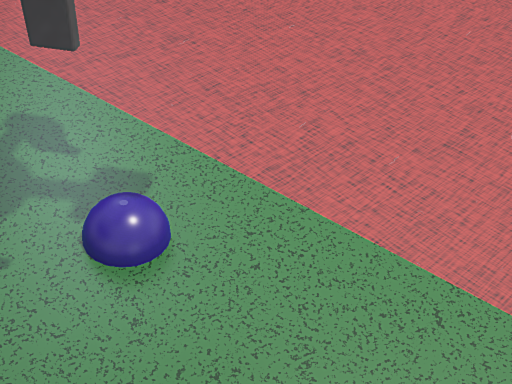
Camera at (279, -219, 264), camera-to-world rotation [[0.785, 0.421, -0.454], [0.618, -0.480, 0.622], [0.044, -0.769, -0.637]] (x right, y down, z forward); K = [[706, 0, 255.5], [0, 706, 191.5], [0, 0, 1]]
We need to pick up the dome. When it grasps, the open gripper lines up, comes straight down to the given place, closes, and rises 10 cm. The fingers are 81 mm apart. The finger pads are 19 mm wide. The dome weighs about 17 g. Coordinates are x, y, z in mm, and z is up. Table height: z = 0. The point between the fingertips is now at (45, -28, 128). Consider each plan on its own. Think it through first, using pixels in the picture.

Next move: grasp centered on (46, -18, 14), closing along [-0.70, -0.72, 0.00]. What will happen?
Open fingertips: (54, 193) and (203, 185)
Their height above the table: 14 mm
Way in: clear.
The fingers overlap it by 6 mm from their tips.
They meet a corner or a slope.
That's too steep for friction to hold.
Answer: It slips out as the fingers close.

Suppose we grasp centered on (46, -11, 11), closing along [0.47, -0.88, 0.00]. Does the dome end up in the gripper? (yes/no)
Open fingertips: (116, 235) and (160, 146)
Their height above the table: 11 mm
Way in: a finger hits the dome at (114, 222).
Answer: no
